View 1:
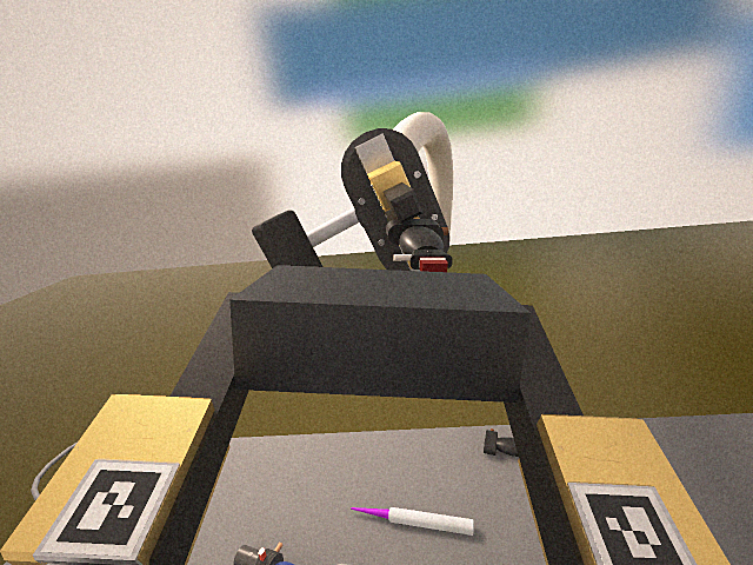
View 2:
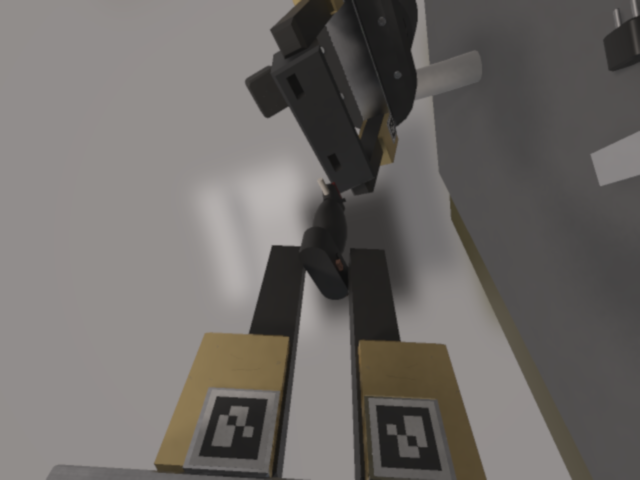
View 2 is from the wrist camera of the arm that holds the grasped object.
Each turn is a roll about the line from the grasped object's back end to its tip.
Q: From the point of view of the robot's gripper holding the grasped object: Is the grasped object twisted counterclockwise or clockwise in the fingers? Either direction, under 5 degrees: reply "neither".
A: Counterclockwise
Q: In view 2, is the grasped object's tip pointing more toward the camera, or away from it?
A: Away
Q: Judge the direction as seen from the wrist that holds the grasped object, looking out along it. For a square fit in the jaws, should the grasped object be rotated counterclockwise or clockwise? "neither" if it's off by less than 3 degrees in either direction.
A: Clockwise
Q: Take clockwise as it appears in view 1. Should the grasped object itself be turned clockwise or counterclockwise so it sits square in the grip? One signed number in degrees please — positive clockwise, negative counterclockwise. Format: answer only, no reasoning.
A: -26
